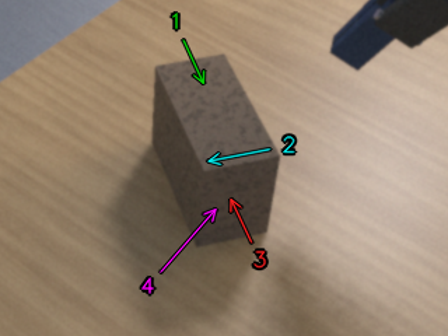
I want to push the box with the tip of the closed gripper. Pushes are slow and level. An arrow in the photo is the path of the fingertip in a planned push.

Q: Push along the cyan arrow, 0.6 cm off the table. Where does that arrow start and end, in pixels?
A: From (269, 149) to (208, 161)

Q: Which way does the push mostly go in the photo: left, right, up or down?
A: left

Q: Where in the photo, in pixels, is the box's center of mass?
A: (210, 148)

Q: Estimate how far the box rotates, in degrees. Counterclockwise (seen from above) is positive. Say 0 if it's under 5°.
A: 11
